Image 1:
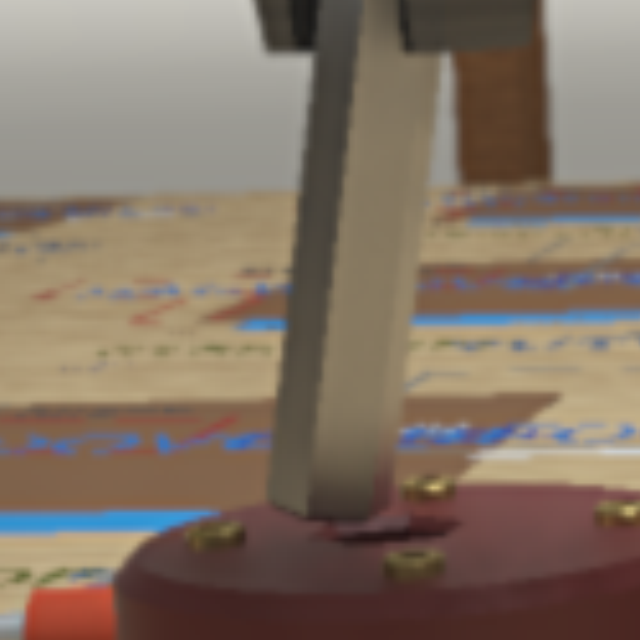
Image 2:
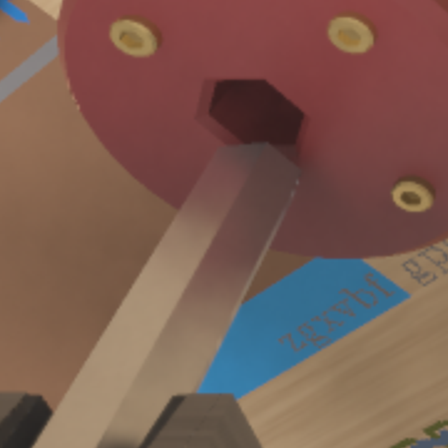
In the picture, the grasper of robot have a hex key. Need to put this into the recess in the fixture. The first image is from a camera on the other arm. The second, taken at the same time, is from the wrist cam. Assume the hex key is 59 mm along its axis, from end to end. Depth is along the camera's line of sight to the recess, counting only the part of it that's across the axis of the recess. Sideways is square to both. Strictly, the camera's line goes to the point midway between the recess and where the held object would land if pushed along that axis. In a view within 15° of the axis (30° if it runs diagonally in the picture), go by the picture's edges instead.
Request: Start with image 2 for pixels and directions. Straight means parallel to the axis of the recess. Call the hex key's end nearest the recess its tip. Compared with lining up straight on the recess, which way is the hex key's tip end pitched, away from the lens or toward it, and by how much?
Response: Away from the lens, 10°
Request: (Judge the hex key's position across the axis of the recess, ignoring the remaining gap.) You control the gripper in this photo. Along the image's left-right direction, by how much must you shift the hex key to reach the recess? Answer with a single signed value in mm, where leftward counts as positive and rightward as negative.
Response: +4 mm
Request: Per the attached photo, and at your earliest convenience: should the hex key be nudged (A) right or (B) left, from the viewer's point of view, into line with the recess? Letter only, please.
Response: B
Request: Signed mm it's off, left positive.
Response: -4 mm
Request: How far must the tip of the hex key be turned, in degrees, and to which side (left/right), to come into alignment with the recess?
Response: 4 degrees, right
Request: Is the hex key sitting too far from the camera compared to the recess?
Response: Yes
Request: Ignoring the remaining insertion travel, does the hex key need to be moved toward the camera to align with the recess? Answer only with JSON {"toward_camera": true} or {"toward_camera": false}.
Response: {"toward_camera": true}
